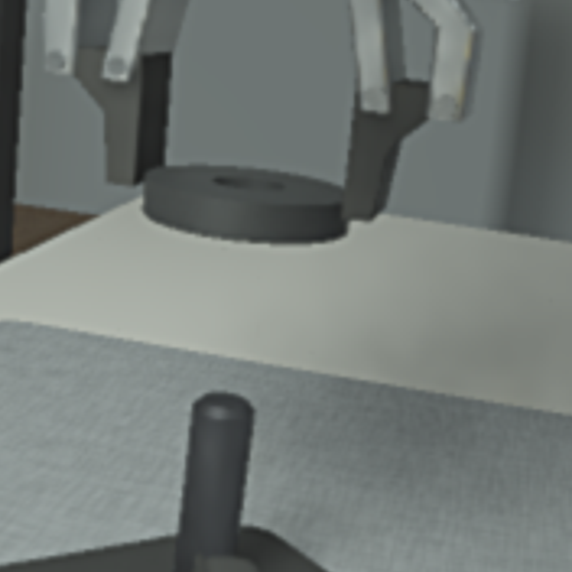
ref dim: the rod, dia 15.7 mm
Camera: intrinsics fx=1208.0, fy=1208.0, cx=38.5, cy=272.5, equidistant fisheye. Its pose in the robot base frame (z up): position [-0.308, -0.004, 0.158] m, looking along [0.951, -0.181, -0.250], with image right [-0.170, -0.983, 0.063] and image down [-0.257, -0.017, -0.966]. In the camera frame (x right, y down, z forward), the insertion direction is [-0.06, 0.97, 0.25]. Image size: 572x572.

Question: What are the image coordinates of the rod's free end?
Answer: [224, 400]
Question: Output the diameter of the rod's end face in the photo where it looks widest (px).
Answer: 48
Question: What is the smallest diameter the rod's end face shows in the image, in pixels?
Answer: 16
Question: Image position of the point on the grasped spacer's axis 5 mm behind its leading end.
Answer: [247, 199]
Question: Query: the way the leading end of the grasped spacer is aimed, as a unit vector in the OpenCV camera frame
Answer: [-0.06, 0.97, 0.25]
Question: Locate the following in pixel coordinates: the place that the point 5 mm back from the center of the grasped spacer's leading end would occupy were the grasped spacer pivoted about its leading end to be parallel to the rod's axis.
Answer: [247, 199]
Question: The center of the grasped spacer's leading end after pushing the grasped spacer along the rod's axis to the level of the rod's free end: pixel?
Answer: [225, 400]
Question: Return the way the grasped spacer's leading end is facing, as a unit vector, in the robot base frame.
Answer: [0.00, 0.00, -1.00]
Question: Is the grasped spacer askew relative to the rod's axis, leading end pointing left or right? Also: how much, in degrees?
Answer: 0.0°
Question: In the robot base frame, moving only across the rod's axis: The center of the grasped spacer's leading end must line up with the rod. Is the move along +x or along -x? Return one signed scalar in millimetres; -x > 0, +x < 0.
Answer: 0.0
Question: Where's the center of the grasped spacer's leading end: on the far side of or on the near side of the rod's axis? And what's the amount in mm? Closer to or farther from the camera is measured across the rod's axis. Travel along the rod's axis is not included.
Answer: Can't tell exactly from this view: somewhere between 5.0 mm to the near side and 5.0 mm to the far side. A closer look or another angle would help.
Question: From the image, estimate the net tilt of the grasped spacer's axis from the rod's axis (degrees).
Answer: 0.0
